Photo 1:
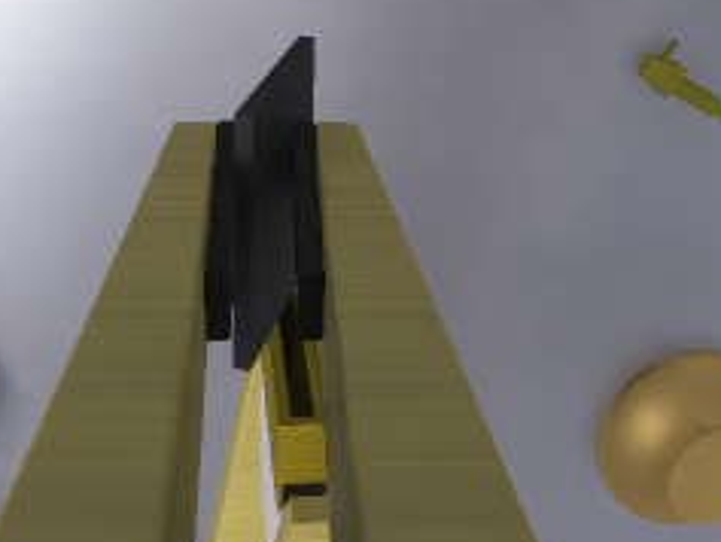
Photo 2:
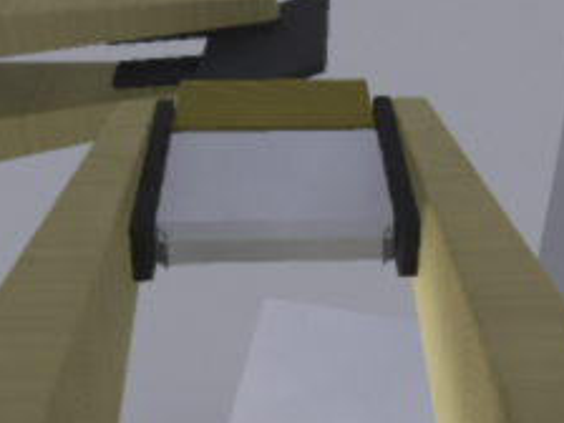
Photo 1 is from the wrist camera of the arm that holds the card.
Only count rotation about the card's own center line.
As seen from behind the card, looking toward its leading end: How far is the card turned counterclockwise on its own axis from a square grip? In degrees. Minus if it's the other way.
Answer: -18

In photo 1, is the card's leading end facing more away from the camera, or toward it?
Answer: Away
